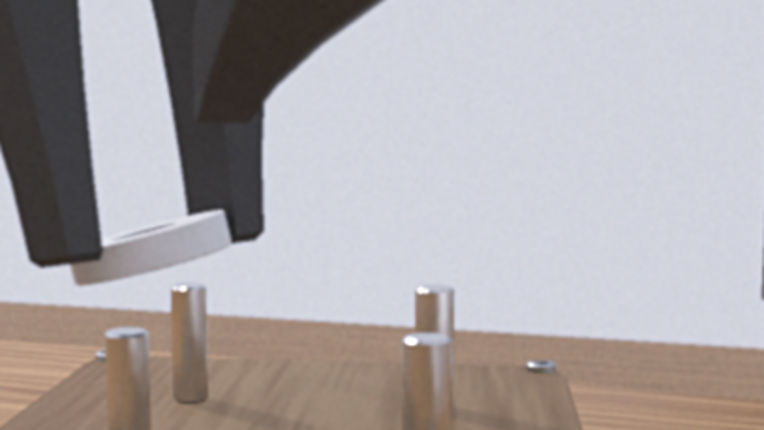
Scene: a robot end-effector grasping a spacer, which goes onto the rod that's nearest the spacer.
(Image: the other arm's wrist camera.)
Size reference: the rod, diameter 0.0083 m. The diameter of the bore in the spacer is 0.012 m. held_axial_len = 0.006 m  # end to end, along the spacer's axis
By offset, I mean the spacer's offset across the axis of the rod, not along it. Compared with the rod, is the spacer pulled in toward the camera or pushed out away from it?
Pulled in
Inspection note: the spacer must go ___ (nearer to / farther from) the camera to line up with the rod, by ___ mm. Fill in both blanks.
Farther from, 11.1 mm
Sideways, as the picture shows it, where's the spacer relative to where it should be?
Too far right
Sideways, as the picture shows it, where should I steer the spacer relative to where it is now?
Further left
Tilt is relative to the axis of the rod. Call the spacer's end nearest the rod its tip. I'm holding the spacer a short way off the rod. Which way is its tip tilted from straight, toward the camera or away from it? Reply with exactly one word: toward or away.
toward
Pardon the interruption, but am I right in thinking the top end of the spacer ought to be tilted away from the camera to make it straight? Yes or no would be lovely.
No
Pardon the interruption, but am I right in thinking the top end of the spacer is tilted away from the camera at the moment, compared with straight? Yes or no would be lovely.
Yes
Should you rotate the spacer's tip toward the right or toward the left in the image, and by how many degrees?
Toward the left, 13°
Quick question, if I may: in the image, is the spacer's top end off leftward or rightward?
It is off 13° leftward.
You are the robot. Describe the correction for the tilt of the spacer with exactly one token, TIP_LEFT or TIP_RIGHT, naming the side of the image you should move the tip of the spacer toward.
TIP_LEFT
